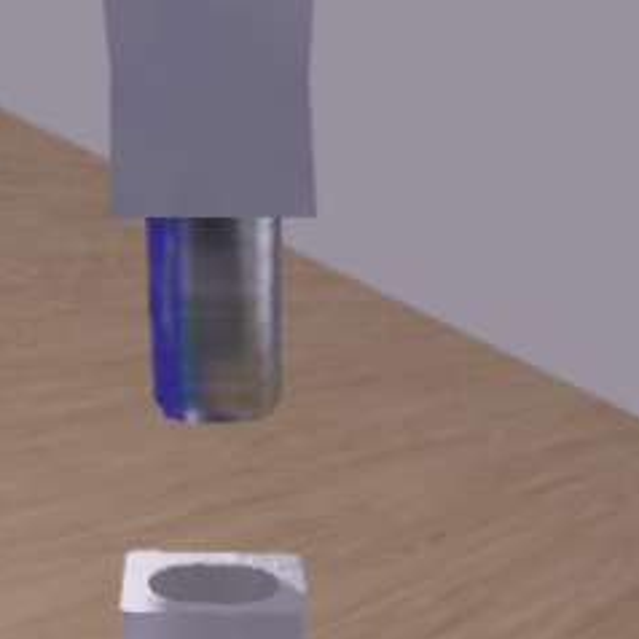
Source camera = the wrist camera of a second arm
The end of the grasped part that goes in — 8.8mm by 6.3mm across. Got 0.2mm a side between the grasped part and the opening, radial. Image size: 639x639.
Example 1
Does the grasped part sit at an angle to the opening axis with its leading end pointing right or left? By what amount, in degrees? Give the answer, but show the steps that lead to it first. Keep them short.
Leading end at [217, 411]
20 mm back along its center line: [210, 97]
If it were straight, that would be at [220, 101]
The difference has a component of 9.5 px left
At about 16.06 px/mm, that's 9.5 / 16.06 = 0.6 mm
Its rear end leans asin(0.6 / 20) = 2° that way, so its leading end points right
Answer: Right, 2°

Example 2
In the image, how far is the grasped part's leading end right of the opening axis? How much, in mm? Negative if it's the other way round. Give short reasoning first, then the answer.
Leading end at [217, 411], opening at [214, 582]
Gap along the axis ≈ 11.8 mm
Pushed straight in, it lands at [216, 571]
Its miss has a component of 1.9 px right
Scale that way ≈ 14.23 px/mm
Offset = 1.9 / 14.23 = 0.1 mm
Answer: 0.1

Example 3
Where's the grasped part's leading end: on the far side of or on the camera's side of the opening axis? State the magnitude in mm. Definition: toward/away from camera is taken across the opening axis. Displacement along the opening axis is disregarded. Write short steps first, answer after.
Leading end at [217, 411], opening at [214, 582]
Gap along the axis ≈ 11.8 mm
Pushed straight in, it lands at [216, 571]
Its miss has a component of 10.9 px away from the camera
Scale that way ≈ 5.88 px/mm
Offset = 10.9 / 5.88 = 1.9 mm
Answer: Far side, 1.9 mm

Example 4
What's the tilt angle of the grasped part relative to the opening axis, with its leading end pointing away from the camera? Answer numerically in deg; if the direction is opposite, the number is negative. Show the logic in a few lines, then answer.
Leading end at [217, 411]
20 mm back along its center line: [210, 97]
If it were straight, that would be at [220, 101]
The difference has a component of 4.0 px away from the camera
At about 3.17 px/mm, that's 4.0 / 3.17 = 1.3 mm
Its rear end leans asin(1.3 / 20) = 4° that way, so its leading end points towards the camera
Answer: -4

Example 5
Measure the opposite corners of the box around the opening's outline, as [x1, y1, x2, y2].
[148, 562, 279, 602]

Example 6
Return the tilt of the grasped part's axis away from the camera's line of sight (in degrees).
74°

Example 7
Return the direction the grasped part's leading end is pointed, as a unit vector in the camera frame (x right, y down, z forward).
[-0.01, 0.89, 0.46]

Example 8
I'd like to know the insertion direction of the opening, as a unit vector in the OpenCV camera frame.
[-0.04, 0.86, 0.52]

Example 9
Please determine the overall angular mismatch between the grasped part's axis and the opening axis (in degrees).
4°
